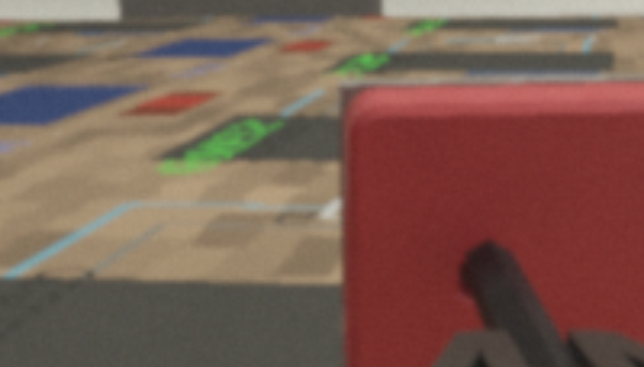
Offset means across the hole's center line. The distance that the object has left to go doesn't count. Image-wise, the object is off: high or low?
High
